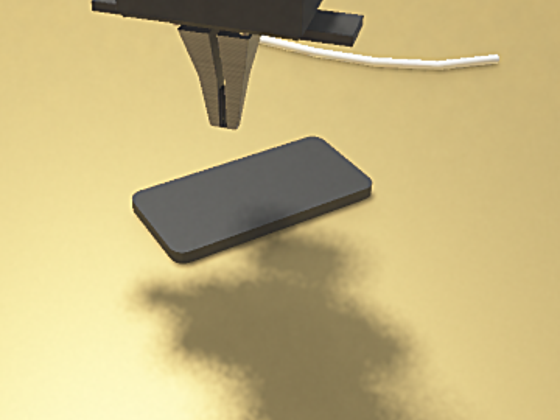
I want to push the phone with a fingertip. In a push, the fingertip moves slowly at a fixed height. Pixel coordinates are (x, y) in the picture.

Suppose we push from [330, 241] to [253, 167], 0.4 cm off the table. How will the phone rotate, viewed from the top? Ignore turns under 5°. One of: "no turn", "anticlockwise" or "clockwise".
anticlockwise
